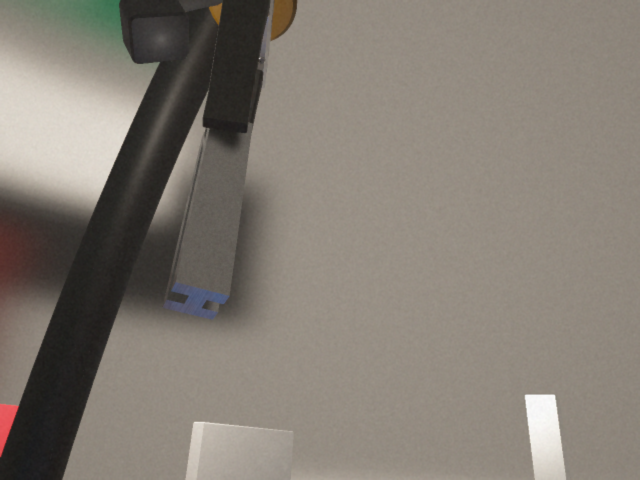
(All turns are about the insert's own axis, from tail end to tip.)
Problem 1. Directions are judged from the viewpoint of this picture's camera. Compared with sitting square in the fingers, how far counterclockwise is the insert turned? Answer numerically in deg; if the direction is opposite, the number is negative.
-17

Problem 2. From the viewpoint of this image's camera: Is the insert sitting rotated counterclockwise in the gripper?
no
